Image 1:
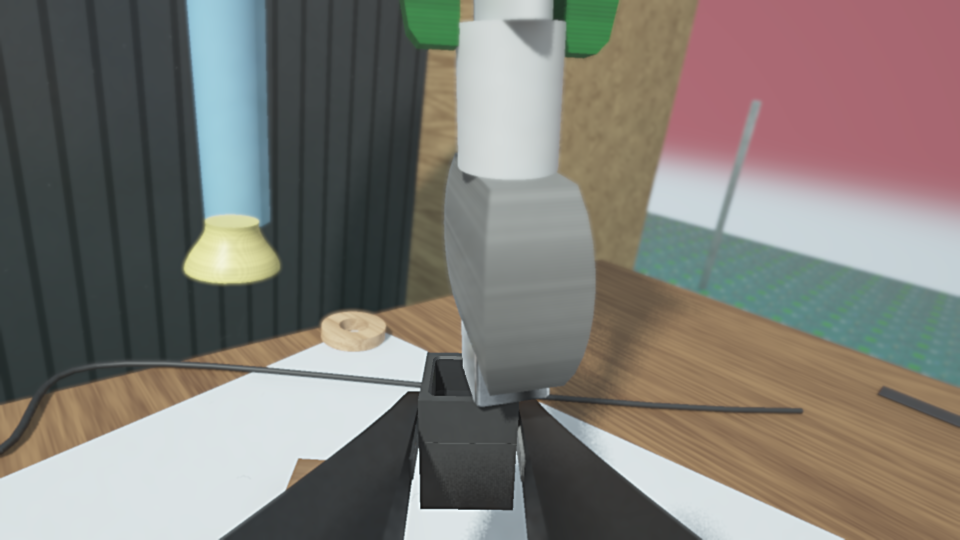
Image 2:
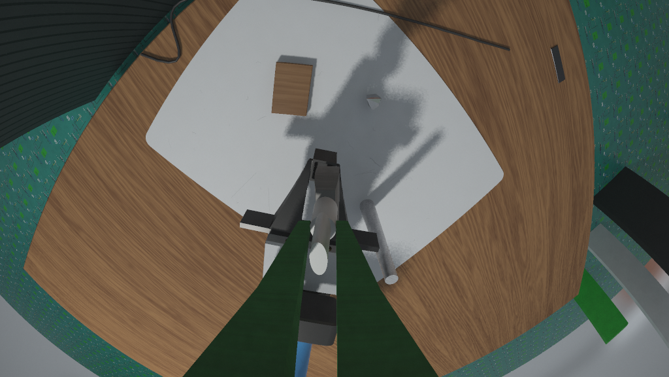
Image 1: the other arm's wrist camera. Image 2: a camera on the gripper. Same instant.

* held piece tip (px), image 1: (504, 380)
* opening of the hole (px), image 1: (469, 375)
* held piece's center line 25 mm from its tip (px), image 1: (506, 254)
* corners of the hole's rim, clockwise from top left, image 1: (435, 356), (503, 358), (507, 395), (430, 394)
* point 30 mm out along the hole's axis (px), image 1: (472, 221)
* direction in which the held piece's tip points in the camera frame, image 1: [0.01, 0.92, 0.39]
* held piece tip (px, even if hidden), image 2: (330, 178)
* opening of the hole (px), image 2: (322, 172)
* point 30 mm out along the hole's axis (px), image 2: (320, 191)
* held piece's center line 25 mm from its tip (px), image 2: (327, 196)
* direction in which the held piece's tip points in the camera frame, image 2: [0.06, -0.52, 0.85]
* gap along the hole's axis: 1.0 mm
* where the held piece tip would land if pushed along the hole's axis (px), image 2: (330, 177)
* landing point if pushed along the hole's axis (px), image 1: (503, 385)
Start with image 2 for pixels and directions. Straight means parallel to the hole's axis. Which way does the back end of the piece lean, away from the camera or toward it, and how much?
Away from the camera, 4 degrees.
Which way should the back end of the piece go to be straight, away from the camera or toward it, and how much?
Toward the camera, 4 degrees.
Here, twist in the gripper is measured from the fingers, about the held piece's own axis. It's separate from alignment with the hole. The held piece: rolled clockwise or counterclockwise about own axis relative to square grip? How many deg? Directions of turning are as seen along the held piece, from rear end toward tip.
0 degrees
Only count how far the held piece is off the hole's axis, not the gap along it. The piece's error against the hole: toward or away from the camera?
Away
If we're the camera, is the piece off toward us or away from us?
away from us
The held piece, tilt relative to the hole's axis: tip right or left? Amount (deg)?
2 degrees right
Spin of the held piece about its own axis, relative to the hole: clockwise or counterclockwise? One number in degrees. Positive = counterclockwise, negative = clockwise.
12
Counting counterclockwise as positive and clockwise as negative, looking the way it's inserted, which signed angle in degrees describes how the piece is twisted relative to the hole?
12°
